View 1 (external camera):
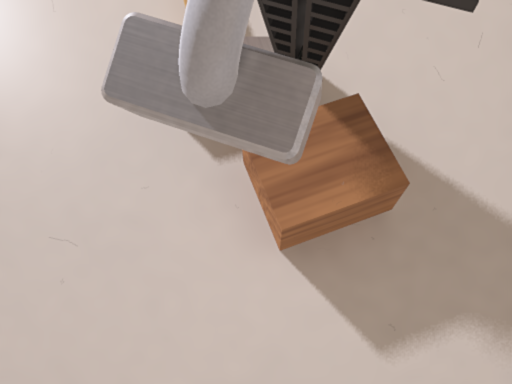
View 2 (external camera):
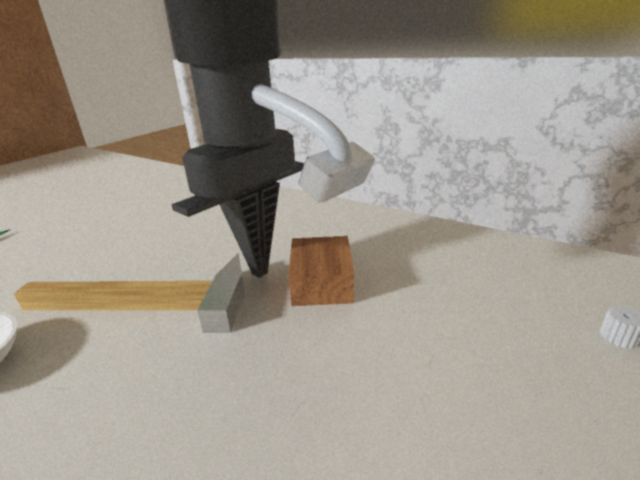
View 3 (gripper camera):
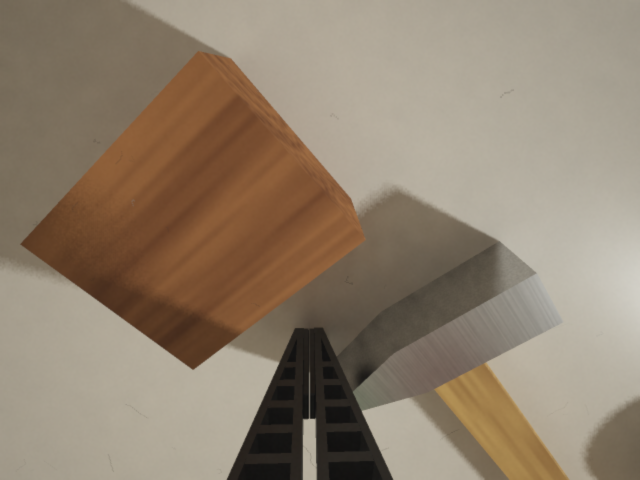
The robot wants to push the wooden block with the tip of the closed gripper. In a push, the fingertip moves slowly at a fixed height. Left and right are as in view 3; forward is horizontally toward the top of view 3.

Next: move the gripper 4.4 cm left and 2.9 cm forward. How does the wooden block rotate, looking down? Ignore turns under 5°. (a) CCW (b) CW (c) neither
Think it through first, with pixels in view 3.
The push goes from [309, 339] to [182, 277].
In view 3, it goes mostly left.
The center of mass is at [211, 217]. Projected to the push's height, it's at [220, 204].
The push's line passes below the center of mass.
Pushing left, below the center of mass, turns it clockwise.
Answer: b
